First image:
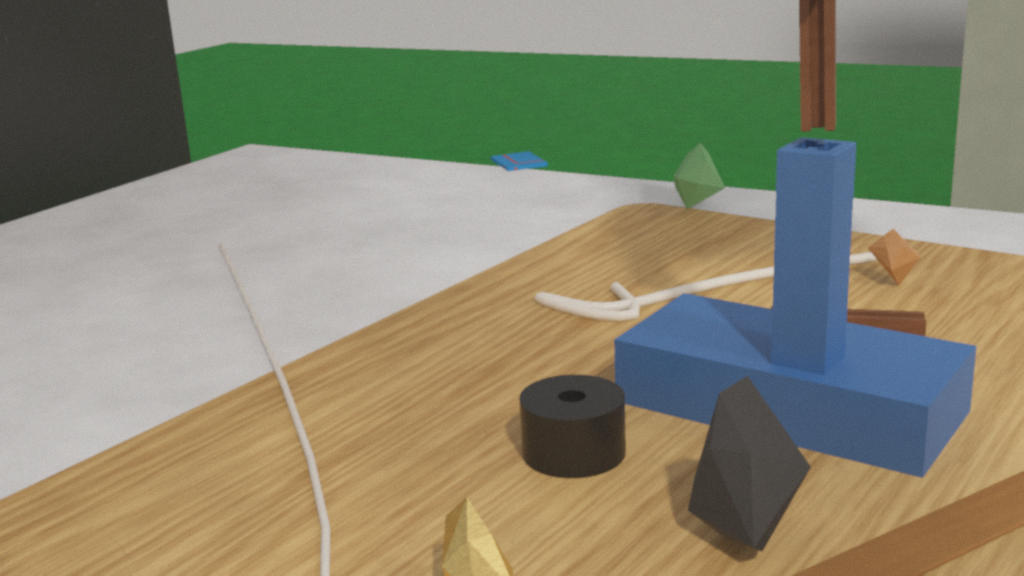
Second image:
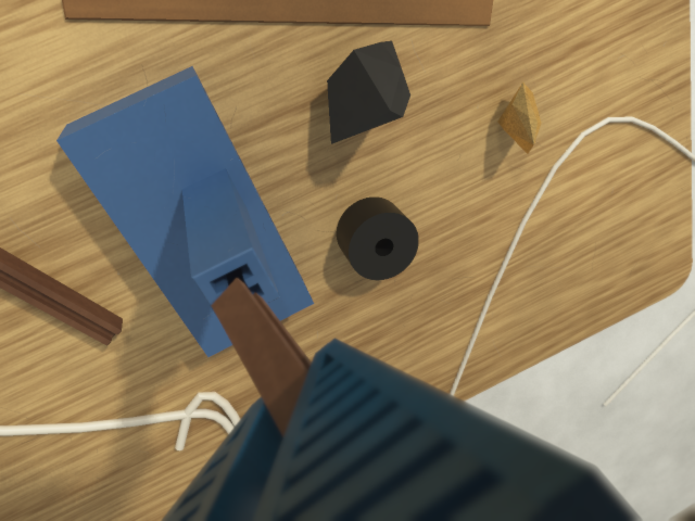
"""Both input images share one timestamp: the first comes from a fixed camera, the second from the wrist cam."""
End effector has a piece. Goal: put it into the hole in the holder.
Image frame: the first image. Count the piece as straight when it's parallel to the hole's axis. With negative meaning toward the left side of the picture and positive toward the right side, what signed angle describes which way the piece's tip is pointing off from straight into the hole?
+3°
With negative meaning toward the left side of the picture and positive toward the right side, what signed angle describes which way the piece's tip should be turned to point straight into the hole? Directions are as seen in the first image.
-3°
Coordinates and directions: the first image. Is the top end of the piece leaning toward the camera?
Yes
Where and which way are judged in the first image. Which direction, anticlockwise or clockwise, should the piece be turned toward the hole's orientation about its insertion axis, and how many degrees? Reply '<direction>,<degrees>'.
clockwise,18
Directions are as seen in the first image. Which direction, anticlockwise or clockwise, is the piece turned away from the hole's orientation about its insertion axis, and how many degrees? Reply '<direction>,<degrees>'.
anticlockwise,18
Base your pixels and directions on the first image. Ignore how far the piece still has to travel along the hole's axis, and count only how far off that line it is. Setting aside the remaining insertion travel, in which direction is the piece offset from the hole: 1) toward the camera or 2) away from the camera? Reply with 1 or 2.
2
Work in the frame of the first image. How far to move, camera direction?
0.9 mm toward the camera.
